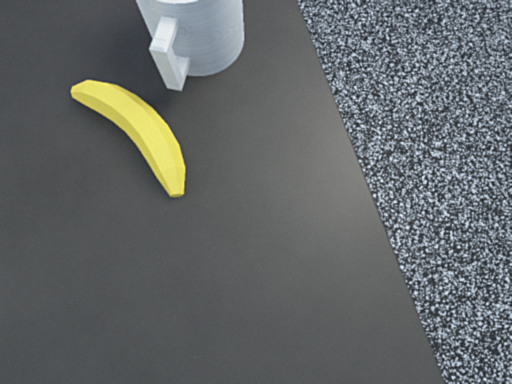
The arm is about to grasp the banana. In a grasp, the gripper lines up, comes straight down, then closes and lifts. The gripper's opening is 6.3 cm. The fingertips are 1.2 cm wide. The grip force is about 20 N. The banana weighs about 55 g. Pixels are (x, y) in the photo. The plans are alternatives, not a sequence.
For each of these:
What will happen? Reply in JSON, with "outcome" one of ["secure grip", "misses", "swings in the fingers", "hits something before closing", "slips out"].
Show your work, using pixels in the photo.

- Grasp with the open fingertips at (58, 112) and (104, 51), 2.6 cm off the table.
Way in: clear.
Between the pads: nothing. They close 0.4 cm short of it.
Answer: {"outcome": "misses"}

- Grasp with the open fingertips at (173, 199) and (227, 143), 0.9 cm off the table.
Way in: clear.
The fingers overlap it by 0.4 cm from their tips.
They meet a corner or a slope.
That's too steep for friction to hold.
Answer: {"outcome": "slips out"}
